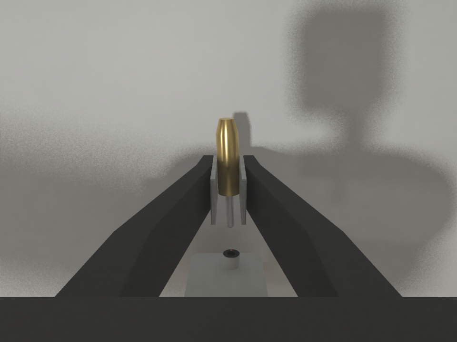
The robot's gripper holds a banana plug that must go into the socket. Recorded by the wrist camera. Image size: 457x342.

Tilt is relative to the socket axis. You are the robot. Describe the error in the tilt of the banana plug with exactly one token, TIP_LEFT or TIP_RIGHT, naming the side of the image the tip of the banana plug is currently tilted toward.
TIP_RIGHT
